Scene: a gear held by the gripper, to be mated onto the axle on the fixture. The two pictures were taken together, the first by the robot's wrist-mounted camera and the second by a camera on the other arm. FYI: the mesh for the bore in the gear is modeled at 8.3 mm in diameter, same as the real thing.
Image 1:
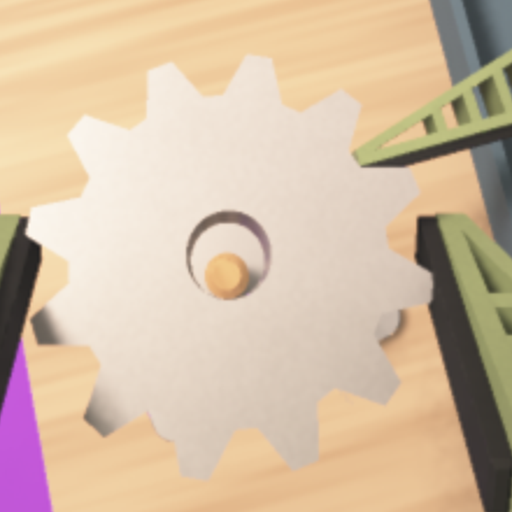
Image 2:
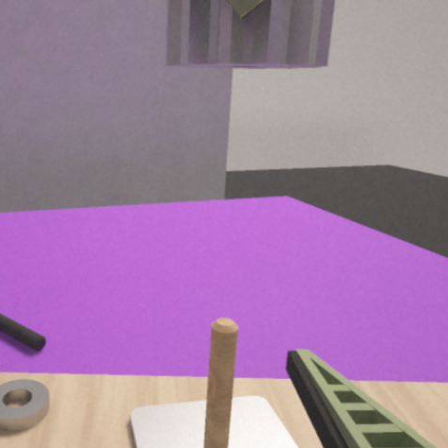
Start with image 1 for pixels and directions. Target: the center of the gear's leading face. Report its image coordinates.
(227, 260)
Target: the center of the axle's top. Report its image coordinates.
(226, 275)
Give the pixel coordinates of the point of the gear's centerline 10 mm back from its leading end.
(228, 257)
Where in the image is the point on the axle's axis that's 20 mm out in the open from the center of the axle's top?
(226, 272)
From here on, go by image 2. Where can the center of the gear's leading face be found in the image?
(243, 66)
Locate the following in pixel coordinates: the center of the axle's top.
(225, 321)
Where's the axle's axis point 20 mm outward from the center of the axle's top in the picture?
(229, 258)
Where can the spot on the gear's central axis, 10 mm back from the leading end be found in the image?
(246, 23)
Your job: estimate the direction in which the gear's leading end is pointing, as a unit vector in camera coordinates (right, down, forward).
[-0.01, 0.96, 0.29]
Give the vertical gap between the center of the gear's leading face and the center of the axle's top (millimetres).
71.4
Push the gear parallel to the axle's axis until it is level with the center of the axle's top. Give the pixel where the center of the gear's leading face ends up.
(224, 321)
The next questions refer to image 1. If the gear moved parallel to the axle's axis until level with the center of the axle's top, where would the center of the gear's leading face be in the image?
(227, 276)
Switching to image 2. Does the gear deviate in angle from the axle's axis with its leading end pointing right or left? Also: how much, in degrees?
0 degrees
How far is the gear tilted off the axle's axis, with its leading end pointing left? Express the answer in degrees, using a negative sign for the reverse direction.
0
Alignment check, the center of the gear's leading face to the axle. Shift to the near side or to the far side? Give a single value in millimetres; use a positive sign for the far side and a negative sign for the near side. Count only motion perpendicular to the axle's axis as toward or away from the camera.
+0.1
